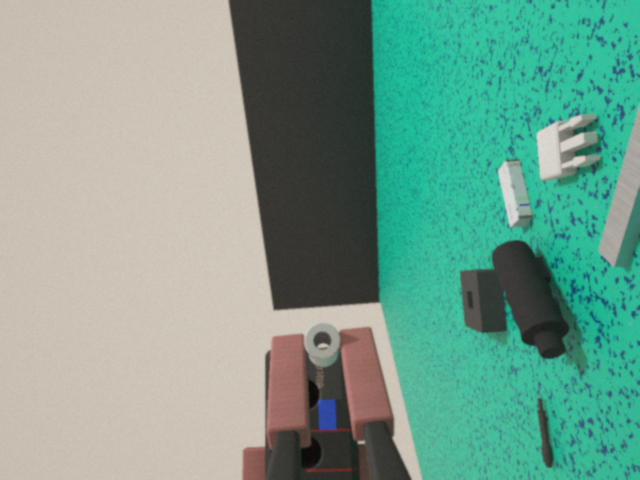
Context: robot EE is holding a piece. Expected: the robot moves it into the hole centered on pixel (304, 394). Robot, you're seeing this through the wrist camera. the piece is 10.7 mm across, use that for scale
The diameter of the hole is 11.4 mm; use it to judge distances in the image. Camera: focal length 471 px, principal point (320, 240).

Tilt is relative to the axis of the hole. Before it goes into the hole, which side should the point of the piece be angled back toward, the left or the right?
It should be angled back toward the right.
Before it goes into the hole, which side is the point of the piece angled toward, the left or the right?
It's angled toward the left.
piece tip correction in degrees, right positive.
4
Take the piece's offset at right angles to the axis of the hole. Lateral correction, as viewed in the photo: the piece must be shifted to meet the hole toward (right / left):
Left
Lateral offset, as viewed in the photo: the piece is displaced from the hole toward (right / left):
Right
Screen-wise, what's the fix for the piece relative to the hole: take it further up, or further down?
Take it further down on the screen.
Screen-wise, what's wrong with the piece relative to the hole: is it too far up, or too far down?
It's too far up on the screen.
